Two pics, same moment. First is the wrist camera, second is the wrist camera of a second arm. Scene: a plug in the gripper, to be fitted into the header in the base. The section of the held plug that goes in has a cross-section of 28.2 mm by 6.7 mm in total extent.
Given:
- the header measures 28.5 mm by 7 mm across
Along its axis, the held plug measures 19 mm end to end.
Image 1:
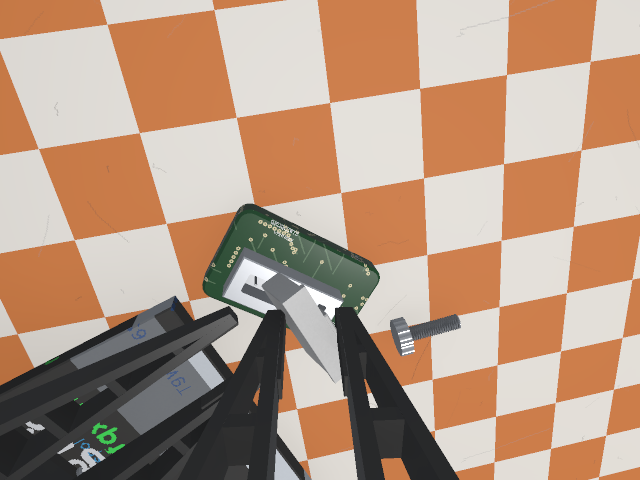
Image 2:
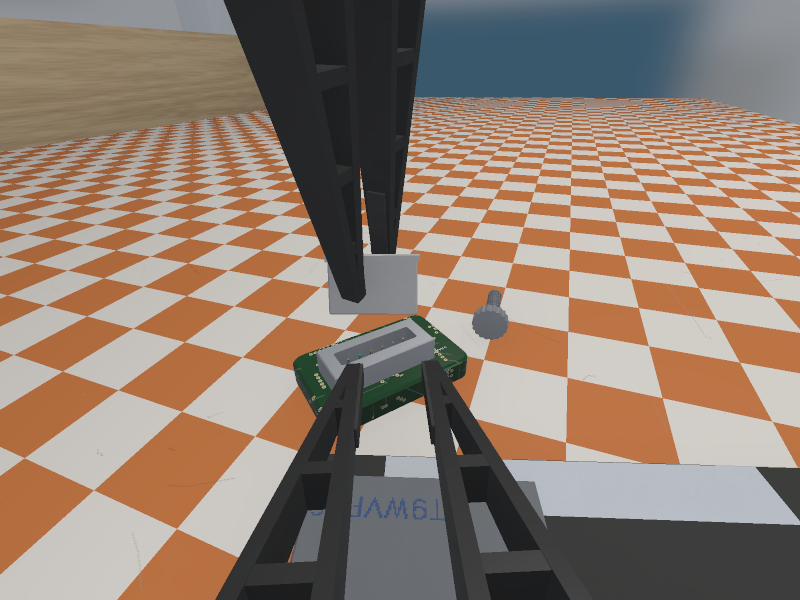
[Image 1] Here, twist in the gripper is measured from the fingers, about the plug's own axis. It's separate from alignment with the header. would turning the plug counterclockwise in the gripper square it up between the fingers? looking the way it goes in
no

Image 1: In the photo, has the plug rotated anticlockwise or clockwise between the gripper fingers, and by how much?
It has rotated 29° anticlockwise between the fingers.

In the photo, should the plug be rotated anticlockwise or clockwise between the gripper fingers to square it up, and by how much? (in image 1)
It should be rotated 29° clockwise between the fingers.

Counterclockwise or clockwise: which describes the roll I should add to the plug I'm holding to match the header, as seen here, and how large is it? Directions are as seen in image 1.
Counterclockwise, 32°.

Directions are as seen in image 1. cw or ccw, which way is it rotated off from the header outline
cw

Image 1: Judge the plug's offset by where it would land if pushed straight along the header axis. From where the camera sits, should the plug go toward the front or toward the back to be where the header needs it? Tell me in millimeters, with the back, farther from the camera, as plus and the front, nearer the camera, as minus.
+1.2 mm

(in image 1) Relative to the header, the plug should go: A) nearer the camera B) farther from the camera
B

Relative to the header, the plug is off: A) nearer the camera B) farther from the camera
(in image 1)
A

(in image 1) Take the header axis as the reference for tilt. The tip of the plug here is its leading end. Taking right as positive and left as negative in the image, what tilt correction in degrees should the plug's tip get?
19°

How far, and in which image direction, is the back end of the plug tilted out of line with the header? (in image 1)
19° to the right

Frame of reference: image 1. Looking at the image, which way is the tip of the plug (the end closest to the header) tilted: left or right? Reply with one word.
left

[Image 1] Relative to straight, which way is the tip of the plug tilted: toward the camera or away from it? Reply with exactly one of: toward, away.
away

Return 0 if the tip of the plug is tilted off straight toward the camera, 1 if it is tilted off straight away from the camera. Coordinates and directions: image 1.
1

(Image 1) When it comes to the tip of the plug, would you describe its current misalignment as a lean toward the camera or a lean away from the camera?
Away

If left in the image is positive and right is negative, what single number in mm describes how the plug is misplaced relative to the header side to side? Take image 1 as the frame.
-2.0 mm

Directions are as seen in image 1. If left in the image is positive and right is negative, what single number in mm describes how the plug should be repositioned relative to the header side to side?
+2.0 mm
